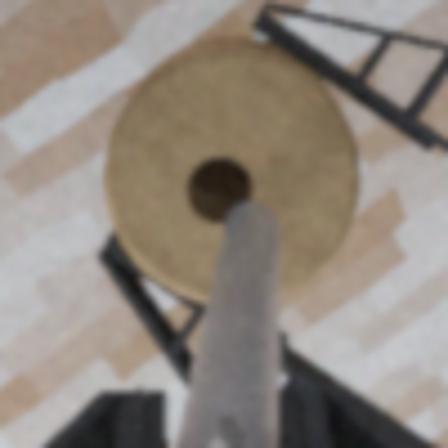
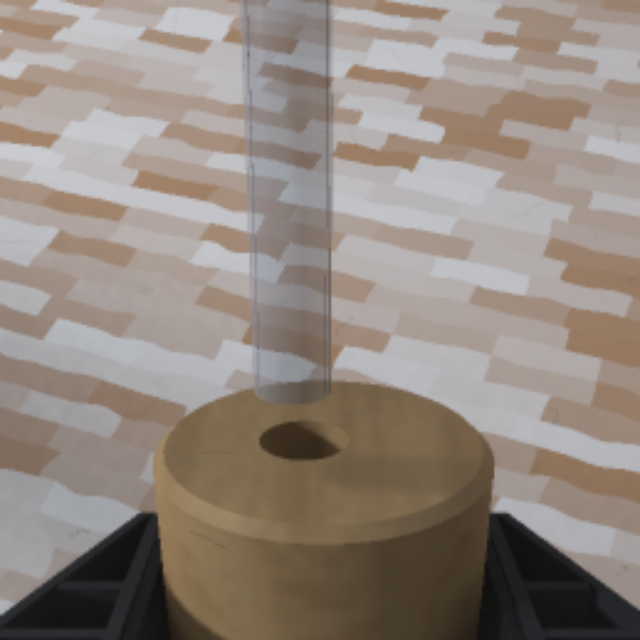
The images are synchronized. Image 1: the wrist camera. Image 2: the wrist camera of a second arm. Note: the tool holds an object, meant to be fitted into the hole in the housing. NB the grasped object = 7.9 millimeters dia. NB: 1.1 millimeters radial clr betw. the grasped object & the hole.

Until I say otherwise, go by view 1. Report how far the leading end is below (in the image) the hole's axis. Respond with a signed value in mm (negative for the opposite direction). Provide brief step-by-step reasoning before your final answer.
Leading end at (252, 229), hole at (220, 190)
Gap along the axis ≈ 8.8 mm
Pushed straight in, it lands at (251, 219)
Its miss has a component of 28.9 px down in the image
Scale that way ≈ 6.66 px/mm
Offset = 28.9 / 6.66 = 4.3 mm
So: 4.3
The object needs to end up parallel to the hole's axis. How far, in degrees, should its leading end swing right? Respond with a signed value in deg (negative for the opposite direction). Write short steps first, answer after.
Leading end at (252, 229)
50 mm back along its center line: (245, 290)
If it were straight, that would be at (256, 298)
The difference has a component of 11.6 px left
At about 8.61 px/mm, that's 11.6 / 8.61 = 1.3 mm
Its tail end leans asin(1.3 / 50) = 1° that way, so its leading end points right
So: -1
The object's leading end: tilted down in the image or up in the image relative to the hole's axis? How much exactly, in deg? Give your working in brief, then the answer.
Leading end at (252, 229)
50 mm back along its center line: (245, 290)
If it were straight, that would be at (256, 298)
The difference has a component of 8.3 px up in the image
At about 8.46 px/mm, that's 8.3 / 8.46 = 1.0 mm
Its tail end leans asin(1.0 / 50) = 1° that way, so its leading end points down in the image
So: 1 deg down
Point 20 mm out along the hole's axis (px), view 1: (219, 210)
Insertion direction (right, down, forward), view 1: [0.01, -0.26, 0.97]
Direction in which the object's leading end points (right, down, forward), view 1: [0.03, -0.24, 0.97]
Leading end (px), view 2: (292, 390)
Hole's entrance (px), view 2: (303, 439)
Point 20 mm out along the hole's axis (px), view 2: (301, 265)
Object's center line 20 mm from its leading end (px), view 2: (289, 188)
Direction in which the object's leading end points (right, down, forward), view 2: [0.00, 0.88, 0.47]
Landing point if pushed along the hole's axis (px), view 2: (294, 465)
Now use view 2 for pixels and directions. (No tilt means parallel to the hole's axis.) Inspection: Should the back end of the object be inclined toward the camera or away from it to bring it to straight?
The back end should be inclined 2° toward the camera.
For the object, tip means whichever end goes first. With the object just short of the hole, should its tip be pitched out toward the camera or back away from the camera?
Back away from the camera
